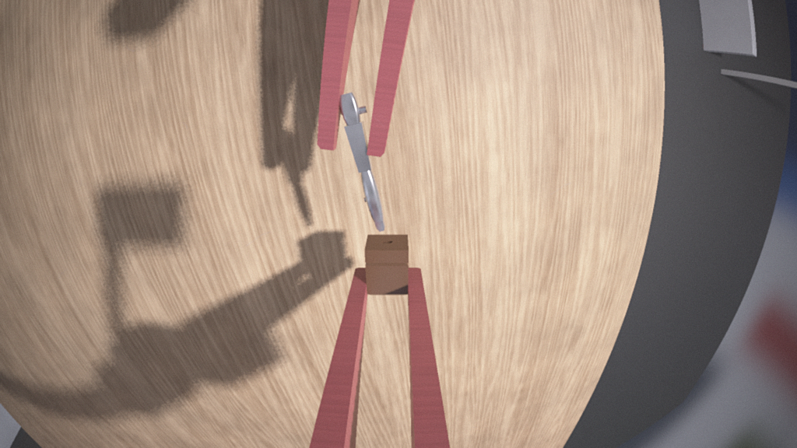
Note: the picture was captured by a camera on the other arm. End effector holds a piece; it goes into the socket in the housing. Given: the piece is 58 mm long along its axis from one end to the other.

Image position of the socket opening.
(387, 241)

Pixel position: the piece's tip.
(381, 230)

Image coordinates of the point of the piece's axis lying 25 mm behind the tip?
(367, 175)

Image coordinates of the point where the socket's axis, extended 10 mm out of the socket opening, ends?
(386, 221)

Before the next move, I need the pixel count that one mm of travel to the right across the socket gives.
2.2

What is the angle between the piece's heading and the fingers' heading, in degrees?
21

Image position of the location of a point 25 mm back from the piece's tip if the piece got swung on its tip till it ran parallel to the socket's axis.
(380, 173)

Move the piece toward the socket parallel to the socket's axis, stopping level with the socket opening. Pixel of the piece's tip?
(381, 246)

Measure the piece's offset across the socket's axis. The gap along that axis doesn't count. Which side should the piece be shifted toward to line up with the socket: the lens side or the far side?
the far side

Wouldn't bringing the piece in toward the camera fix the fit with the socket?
No

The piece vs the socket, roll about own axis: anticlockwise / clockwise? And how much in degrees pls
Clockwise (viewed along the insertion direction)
Unclear from this view: probably between 16° clockwise and 30° anticlockwise. I'd look again from closer, or from another side.

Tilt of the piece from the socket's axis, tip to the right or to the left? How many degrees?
12° right

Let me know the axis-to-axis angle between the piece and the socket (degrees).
12
